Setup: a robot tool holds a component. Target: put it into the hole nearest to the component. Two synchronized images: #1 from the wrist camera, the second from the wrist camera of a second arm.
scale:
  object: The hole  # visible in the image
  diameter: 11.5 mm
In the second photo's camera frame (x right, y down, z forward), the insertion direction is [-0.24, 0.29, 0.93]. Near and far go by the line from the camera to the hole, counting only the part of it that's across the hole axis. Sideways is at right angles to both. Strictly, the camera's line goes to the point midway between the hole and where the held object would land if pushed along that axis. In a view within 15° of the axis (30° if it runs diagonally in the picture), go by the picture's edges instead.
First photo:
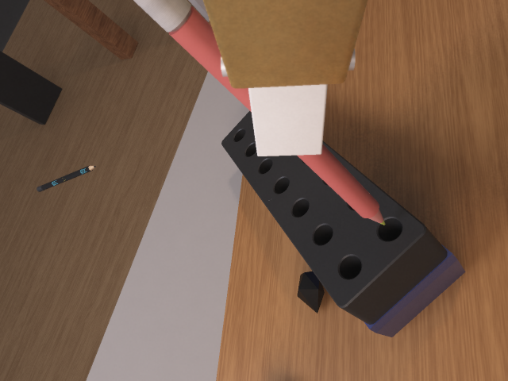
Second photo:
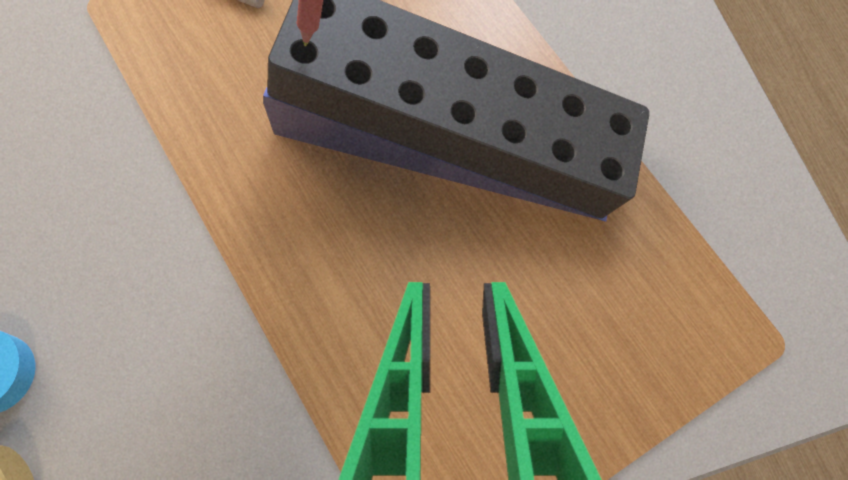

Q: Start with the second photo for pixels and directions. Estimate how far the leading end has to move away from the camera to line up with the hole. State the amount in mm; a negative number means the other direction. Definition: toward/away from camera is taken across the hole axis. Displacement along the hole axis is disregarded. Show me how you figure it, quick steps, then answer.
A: The second photo: leading end at [305, 45], hole at [304, 51]
The first photo: leading end at [384, 224], hole at [389, 228]
Let g be the gap along the axis, d the offset away from the second photo's camera, and s the offset to the right in the second photo
s ≈ 0.2 mm
In the second photo it looks 2.8 mm out along the axis: 0.54 g + 0.84 d = 2.8
In the first photo it looks 3.1 mm out along the axis: 0.56 g - 0.21 d + 0.8 s = 3.1
Solving: g = 5.2 mm, d = 0.0 mm
Answer: 0.0
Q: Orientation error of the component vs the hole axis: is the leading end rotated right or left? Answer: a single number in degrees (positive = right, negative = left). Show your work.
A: Leading end at [305, 45]
20 mm back along its center line: [308, 17]
If it were straight, that would be at [308, 17]
The difference has a component of 0.0 px left
At about 2.5 px/mm, that's 0.0 / 2.5 = 0.0 mm
Its tail end leans asin(0.0 / 20) = 0° that way
Answer: 0
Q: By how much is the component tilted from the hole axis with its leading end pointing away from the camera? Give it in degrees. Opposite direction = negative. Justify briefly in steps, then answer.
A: Leading end at [305, 45]
20 mm back along its center line: [308, 17]
If it were straight, that would be at [308, 17]
The difference has a component of 0.1 px closer to the camera
At about 2.08 px/mm, that's 0.1 / 2.08 = 0.0 mm
Its tail end leans asin(0.0 / 20) = 0° that way
Answer: 0
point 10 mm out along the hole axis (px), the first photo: [380, 219]
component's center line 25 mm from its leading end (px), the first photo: [358, 198]
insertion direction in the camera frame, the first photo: [0.63, 0.47, 0.62]
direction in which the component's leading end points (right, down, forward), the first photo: [0.63, 0.48, 0.62]
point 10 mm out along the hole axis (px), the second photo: [305, 38]
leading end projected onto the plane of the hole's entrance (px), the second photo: [304, 51]
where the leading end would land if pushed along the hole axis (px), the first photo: [389, 228]
